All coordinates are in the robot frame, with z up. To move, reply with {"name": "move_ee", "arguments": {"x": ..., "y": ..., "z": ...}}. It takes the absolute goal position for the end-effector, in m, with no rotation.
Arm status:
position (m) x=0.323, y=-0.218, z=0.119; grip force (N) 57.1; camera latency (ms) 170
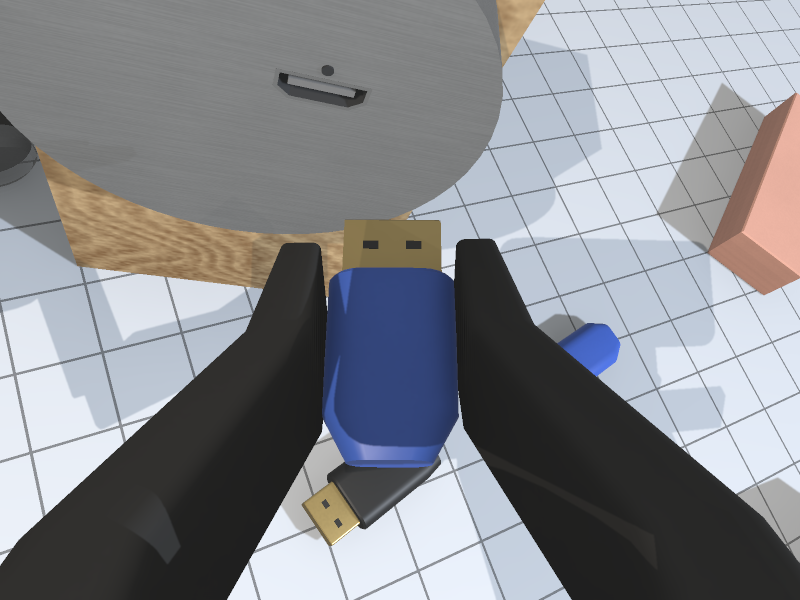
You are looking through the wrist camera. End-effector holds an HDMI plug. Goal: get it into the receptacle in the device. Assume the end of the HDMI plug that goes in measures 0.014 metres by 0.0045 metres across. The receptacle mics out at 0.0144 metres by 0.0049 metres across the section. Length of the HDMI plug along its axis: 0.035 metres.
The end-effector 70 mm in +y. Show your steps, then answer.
Now at x=0.323, y=-0.218, z=0.119
Move by x=0.000, y=0.070, z=0.000
x: 0.323 + 0.000 = 0.323
y: -0.218 + 0.070 = -0.148
z: 0.119 + 0.000 = 0.119
Answer: {"name": "move_ee", "arguments": {"x": 0.323, "y": -0.148, "z": 0.119}}

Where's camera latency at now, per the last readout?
170 ms
